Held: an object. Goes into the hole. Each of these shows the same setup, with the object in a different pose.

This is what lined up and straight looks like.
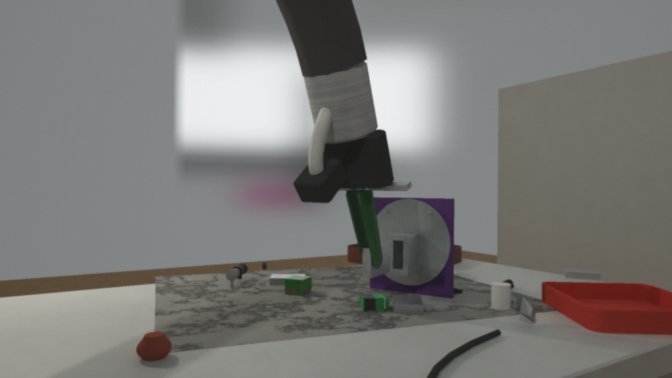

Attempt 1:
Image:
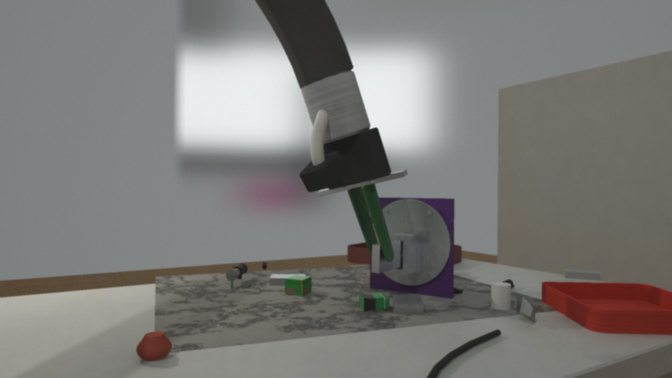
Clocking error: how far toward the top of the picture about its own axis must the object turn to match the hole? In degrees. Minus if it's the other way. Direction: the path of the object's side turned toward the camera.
2.7
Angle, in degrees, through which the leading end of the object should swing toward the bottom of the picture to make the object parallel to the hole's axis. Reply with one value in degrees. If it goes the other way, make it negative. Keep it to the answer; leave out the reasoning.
0.2
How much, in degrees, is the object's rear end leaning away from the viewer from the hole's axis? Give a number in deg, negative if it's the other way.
5.3
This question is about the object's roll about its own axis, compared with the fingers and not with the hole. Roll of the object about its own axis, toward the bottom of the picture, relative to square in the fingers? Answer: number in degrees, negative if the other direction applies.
14.2
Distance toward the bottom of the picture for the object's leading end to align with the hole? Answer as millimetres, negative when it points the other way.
2
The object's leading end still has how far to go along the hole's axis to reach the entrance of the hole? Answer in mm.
Can't tell exactly from this far: probably 0 to 16 mm. A closer look would settle it.

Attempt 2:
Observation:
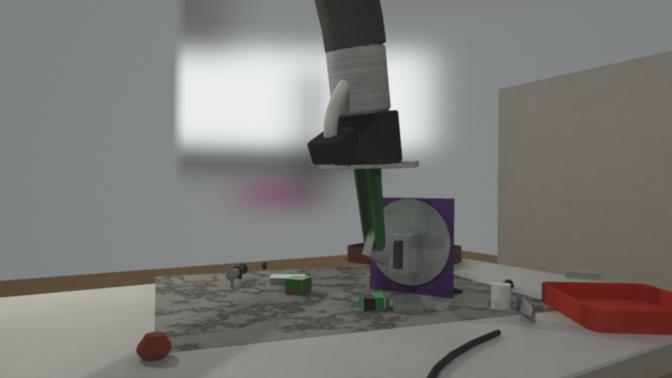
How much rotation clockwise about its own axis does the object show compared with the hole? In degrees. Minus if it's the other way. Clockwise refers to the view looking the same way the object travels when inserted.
5.5
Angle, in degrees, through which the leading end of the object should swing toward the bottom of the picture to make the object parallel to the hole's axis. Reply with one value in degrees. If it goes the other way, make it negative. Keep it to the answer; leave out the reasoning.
-19.8
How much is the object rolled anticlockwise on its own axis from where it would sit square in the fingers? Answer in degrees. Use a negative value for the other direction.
-5.5
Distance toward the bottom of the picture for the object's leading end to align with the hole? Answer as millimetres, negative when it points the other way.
6
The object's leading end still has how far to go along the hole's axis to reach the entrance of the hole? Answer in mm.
Can't tell exactly from this far: probably 0 to 42 mm. A closer look would settle it.

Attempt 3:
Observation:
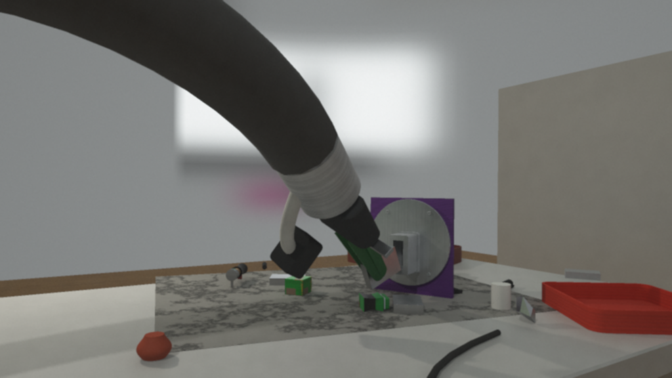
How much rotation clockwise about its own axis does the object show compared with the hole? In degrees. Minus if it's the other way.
-1.6
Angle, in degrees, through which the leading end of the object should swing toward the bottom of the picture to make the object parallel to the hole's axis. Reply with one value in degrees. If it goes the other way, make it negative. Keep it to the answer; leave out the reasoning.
14.8
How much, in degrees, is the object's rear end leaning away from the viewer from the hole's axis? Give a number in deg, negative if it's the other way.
29.5
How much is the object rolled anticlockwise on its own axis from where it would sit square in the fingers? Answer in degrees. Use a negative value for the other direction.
21.4
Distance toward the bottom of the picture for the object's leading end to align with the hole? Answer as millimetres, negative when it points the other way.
-2
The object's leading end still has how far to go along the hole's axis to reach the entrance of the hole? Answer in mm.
Can't tell exactly from this far: probably 0 to 21 mm. A closer look would settle it.

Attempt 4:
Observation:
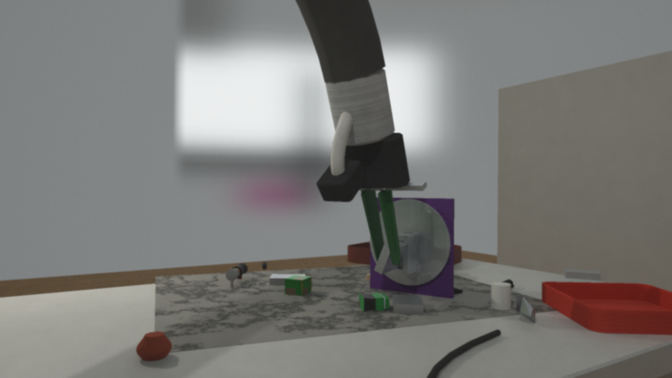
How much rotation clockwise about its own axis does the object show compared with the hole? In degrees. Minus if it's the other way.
22.2
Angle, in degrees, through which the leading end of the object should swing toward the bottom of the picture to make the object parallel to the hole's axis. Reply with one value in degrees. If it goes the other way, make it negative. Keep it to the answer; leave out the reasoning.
0.7
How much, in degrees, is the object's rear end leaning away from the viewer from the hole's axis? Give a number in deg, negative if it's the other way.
-1.0
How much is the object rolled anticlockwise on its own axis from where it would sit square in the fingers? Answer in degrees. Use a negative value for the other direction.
-22.2
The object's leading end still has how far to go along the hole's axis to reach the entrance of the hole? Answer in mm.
Can't tell exactly from this far: probably 0 to 14 mm. A closer look would settle it.

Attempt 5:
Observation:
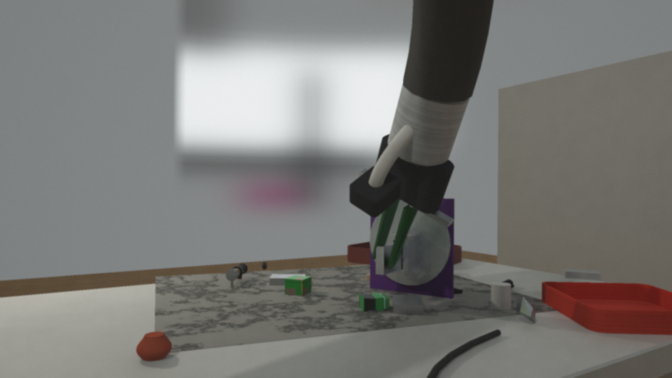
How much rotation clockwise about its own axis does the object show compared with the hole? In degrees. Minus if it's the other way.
0.0
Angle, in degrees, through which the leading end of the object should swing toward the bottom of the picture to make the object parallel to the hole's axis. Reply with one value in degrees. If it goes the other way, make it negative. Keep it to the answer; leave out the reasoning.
0.1
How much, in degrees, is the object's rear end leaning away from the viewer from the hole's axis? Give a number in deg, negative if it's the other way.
0.1
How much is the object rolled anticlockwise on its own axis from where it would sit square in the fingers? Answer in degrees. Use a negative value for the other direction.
27.7
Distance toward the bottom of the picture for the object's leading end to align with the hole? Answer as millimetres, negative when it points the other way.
-1
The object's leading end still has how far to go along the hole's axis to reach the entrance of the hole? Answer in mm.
Can't tell exactly from this far: probably 0 to 14 mm. A closer look would settle it.

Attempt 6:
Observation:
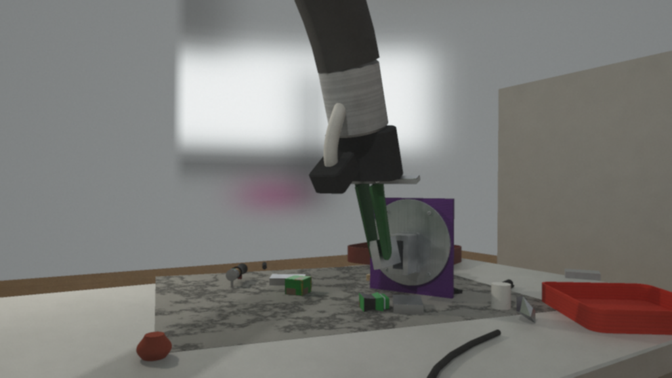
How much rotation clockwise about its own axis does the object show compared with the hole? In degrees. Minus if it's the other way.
-12.8
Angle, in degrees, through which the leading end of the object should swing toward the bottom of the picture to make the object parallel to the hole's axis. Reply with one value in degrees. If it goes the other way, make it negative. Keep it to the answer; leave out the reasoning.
0.9
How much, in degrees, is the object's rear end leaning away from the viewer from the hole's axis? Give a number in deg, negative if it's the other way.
2.2
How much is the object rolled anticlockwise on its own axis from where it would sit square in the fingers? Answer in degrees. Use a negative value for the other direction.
12.8
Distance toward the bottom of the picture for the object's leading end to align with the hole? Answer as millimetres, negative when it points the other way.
7
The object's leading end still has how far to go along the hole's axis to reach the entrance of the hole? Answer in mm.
Can't tell exactly from this far: probably 0 to 24 mm. A closer look would settle it.

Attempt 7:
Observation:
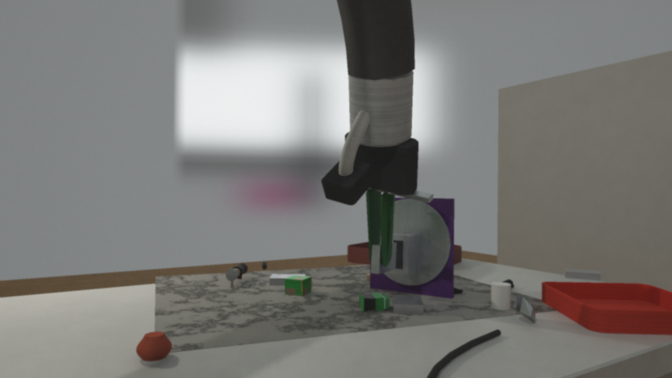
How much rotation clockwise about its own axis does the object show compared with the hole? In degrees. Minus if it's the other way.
1.6
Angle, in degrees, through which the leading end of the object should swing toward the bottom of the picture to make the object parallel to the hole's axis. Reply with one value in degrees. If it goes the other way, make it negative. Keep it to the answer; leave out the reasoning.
-0.8
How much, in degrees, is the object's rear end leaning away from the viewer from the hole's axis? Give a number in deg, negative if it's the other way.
-3.0
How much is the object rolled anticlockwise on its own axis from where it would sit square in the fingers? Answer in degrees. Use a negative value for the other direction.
10.1
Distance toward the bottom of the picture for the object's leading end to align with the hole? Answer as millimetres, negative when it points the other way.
1
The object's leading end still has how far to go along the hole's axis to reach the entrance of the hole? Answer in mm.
Can't tell exactly from this far: probably 0 to 24 mm. A closer look would settle it.
